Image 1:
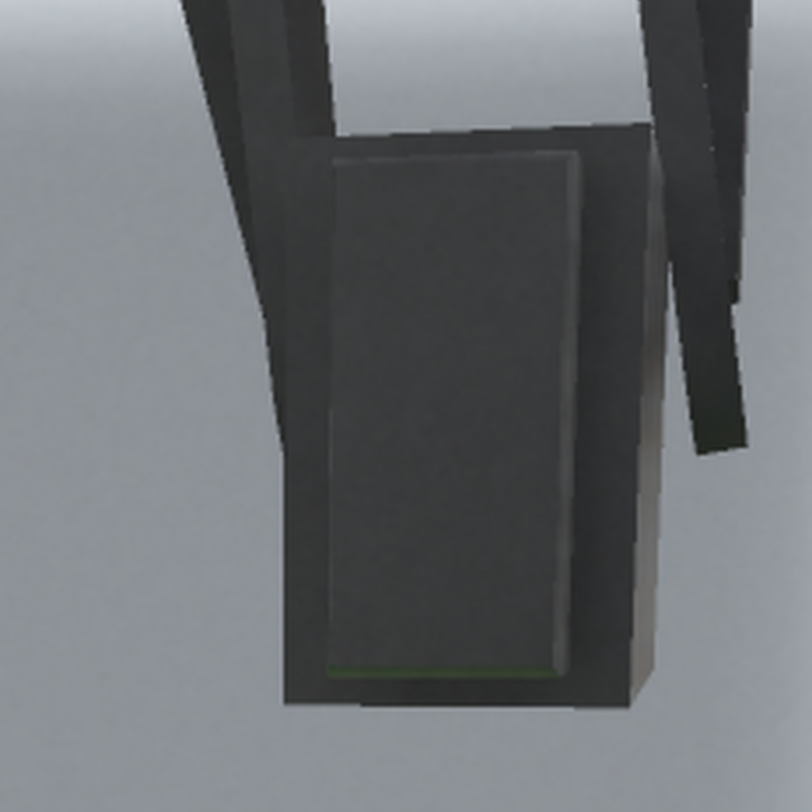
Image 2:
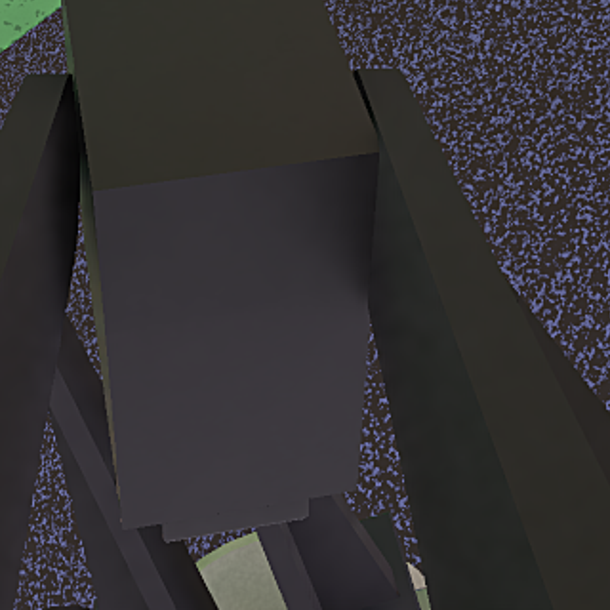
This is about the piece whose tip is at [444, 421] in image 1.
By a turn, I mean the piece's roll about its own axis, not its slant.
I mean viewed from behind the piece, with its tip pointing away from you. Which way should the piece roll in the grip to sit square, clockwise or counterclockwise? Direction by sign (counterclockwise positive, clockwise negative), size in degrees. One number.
-10
